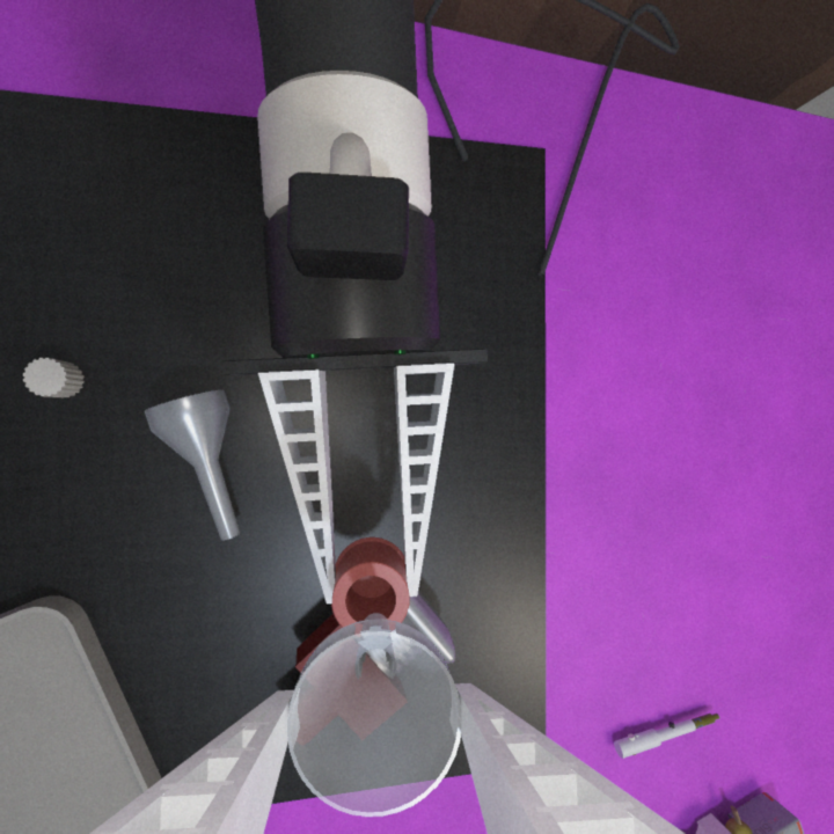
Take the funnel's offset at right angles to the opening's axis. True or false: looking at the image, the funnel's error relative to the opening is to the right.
True
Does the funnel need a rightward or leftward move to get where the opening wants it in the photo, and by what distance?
Leftward, 2 mm
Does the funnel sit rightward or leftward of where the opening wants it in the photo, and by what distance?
Rightward, 2 mm
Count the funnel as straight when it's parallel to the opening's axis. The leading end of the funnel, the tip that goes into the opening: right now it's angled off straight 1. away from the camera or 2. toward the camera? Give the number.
1
